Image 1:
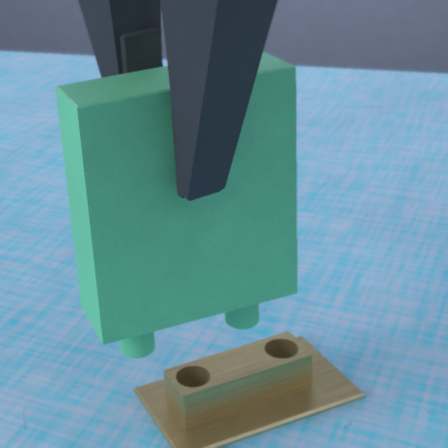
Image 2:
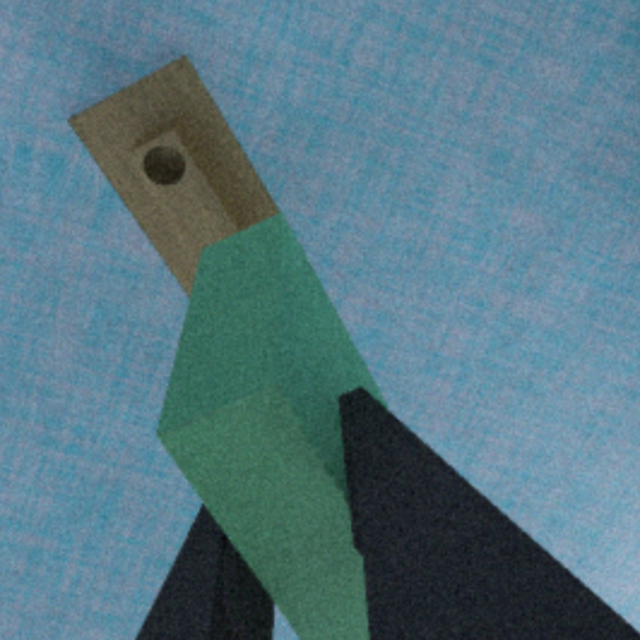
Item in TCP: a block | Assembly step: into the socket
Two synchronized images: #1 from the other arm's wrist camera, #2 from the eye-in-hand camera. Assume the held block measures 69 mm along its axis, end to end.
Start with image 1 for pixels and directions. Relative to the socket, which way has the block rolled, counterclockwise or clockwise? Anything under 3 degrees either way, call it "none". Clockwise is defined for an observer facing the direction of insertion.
none
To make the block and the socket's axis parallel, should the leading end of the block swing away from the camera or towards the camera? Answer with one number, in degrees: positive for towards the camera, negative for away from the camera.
-0.4
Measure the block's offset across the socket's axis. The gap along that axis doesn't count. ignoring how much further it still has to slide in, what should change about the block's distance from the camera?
make it farther
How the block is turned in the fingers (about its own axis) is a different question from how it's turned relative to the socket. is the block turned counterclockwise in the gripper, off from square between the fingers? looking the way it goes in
no
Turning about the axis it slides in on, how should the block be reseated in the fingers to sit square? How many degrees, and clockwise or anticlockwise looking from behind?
8.6 degrees anticlockwise
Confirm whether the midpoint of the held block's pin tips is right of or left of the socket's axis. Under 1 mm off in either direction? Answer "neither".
Left
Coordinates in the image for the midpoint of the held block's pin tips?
[190, 335]
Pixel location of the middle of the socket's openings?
[238, 362]
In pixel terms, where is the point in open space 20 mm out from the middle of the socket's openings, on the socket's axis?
[235, 303]
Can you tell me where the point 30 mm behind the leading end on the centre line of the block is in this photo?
[184, 230]
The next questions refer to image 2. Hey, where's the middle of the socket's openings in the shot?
[196, 215]
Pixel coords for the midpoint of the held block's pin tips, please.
[299, 307]
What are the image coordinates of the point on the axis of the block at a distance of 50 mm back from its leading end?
[301, 456]
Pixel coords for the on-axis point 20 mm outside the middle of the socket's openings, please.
[187, 250]
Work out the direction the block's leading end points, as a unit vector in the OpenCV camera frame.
[-0.05, -0.39, 0.92]
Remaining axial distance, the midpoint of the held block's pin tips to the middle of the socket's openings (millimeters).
26 mm
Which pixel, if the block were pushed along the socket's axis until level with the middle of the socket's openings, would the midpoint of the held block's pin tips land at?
[297, 256]
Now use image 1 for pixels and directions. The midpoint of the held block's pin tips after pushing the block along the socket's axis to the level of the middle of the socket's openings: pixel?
[196, 417]
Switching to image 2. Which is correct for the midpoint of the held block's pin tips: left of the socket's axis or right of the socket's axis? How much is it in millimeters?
Right, 26 mm
